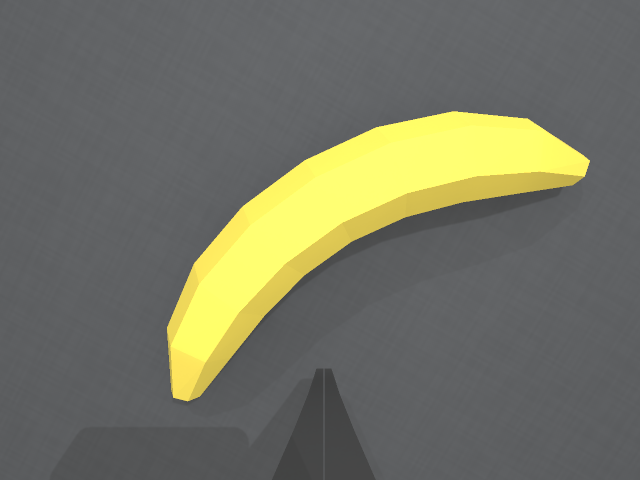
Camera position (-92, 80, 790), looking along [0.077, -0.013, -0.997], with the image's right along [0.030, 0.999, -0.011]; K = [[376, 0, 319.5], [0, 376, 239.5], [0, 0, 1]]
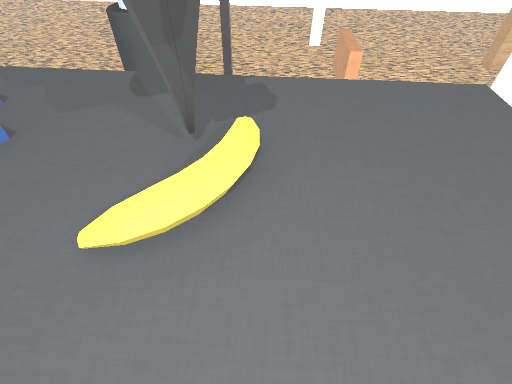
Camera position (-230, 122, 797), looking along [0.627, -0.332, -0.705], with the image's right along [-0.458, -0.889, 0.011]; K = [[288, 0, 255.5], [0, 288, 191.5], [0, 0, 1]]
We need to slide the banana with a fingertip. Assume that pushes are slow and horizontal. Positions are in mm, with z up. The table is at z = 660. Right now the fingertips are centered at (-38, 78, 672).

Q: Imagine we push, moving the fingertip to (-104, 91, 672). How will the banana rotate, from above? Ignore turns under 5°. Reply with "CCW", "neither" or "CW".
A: neither
